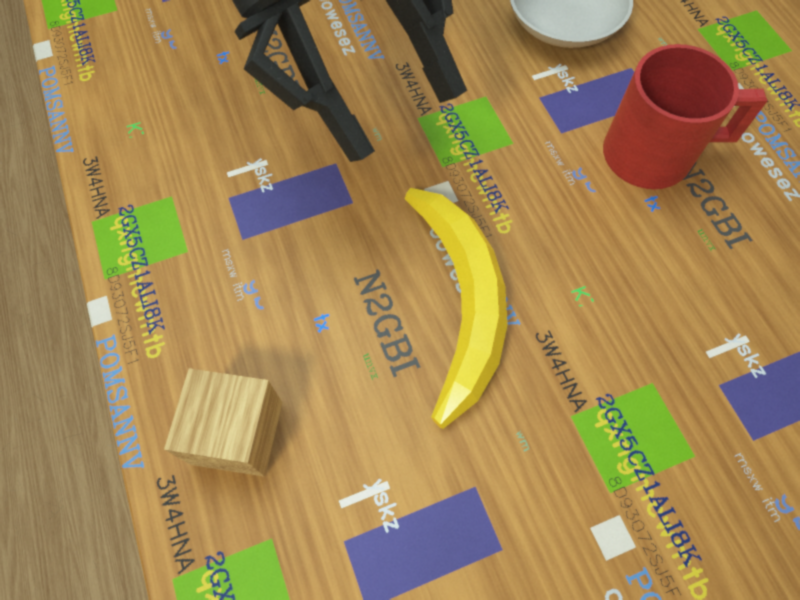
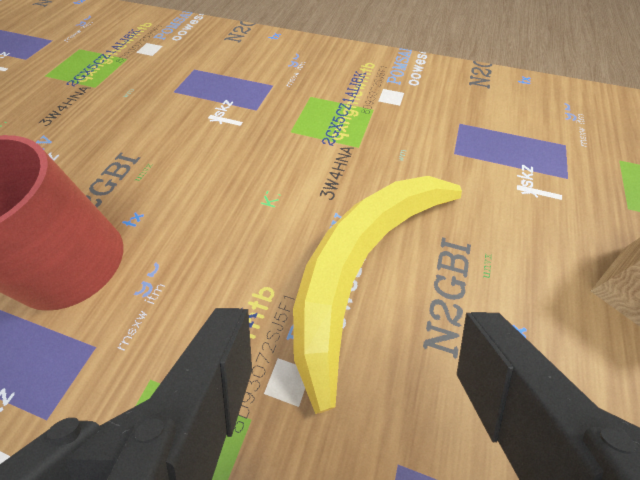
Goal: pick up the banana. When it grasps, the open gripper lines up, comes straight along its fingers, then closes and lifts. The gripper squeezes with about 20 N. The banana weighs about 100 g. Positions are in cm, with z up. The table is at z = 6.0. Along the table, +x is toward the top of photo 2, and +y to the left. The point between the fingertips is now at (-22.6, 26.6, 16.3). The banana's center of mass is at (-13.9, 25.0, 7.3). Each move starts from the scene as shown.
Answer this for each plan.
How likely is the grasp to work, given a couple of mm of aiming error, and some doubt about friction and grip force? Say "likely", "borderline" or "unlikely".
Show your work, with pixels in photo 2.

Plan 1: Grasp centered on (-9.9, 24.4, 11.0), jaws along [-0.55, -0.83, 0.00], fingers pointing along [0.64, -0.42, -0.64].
Open fingertips: (327, 149) and (418, 190)
Their height above the table: 5.0 cm
Way in: clear.
Between the pads: nothing. They close 1.7 cm to the side of it.
Answer: unlikely

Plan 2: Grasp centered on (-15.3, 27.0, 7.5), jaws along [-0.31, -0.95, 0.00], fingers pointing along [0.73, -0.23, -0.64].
Open fingertips: (283, 254) and (381, 282)
Their height above the table: 1.5 cm
Way in: clear.
The fingers overlap it by 3.2 cm from their tips.
Width at the pads: 3.2 cm
Once gripped, the pads press on it head-on.
Weight: about 100 g
Center of mass: (360, 250)
The pads can hold that.
Answer: likely

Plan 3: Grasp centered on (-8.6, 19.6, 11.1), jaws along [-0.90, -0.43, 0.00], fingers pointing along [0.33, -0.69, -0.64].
Open fingertips: (414, 124) and (475, 188)
Their height above the table: 5.1 cm
Way in: clear.
Between the pads: nothing. They close 2.0 cm to the side of it.
Answer: unlikely
